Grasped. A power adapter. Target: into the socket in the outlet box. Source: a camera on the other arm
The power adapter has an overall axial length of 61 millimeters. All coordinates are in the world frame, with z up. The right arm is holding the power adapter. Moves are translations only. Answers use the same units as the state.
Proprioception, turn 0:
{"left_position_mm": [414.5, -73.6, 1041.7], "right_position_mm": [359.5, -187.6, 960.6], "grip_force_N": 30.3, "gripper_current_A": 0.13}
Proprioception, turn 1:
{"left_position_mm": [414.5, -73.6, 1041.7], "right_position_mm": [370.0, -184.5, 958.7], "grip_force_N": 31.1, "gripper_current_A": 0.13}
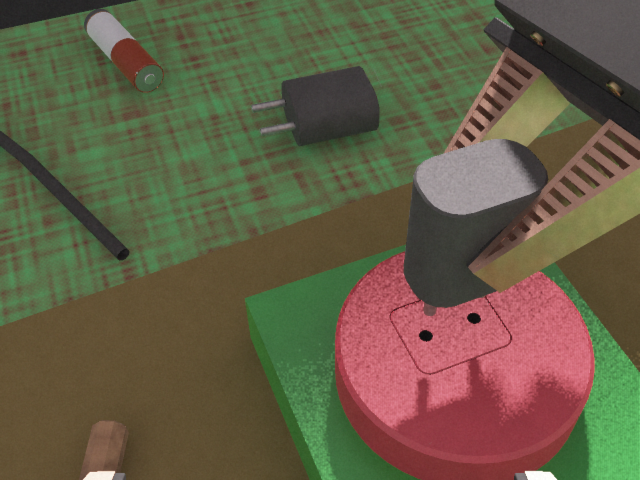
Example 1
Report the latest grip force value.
31.1 N

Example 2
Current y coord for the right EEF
-184.5 mm

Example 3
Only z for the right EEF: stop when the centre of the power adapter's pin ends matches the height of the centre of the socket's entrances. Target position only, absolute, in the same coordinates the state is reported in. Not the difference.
[370.0, -184.5, 944.3]
